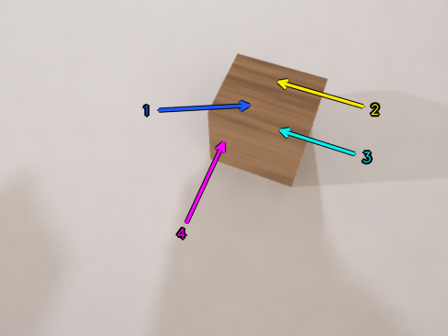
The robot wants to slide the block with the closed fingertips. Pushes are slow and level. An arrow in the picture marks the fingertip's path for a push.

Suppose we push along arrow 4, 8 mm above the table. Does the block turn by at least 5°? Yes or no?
Yes
